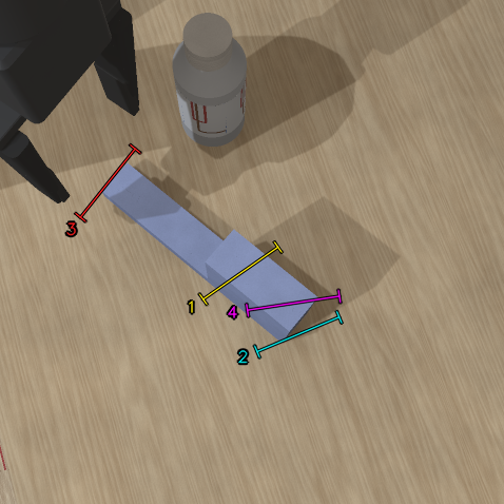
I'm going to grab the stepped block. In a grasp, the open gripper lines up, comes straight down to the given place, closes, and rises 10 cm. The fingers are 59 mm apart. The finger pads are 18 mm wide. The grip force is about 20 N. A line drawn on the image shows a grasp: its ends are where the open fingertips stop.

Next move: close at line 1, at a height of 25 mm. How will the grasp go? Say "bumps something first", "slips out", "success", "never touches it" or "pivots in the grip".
success
